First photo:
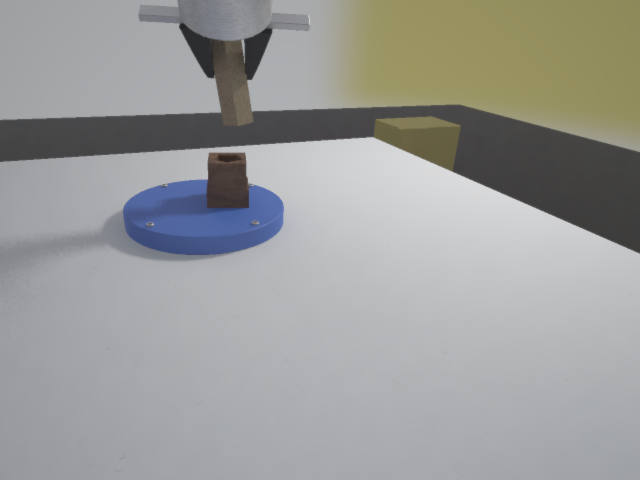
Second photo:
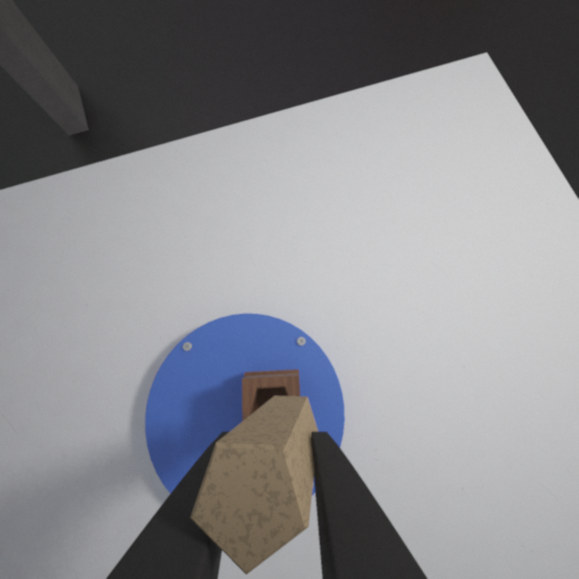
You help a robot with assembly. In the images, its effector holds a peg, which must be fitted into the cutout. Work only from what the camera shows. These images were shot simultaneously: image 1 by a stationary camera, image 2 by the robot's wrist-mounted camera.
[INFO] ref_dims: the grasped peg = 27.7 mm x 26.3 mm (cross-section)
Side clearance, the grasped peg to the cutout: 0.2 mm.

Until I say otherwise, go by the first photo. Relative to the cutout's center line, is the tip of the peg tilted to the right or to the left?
right
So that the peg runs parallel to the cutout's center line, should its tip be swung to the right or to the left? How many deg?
8° left
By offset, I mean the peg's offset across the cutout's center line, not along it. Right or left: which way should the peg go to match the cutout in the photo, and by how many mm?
Left, 12 mm
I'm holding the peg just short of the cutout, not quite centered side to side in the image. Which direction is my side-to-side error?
Rightward.
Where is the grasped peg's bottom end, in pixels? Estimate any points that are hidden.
[238, 123]
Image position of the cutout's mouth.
[227, 157]
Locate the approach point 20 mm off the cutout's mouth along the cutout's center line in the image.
[226, 137]
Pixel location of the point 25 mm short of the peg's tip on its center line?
[234, 95]
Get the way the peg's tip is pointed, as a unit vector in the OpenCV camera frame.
[0.08, 0.89, 0.45]
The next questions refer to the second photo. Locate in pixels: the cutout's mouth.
[271, 408]
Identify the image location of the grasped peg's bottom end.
[290, 420]
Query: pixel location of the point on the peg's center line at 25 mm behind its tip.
[284, 433]
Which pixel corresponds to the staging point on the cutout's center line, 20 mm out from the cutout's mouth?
[269, 414]
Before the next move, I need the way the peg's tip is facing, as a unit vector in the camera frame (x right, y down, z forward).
[0.12, 0.22, 0.97]
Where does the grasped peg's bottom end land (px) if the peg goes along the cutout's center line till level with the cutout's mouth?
[289, 408]
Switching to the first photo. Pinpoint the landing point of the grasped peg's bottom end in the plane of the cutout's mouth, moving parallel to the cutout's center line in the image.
[239, 158]
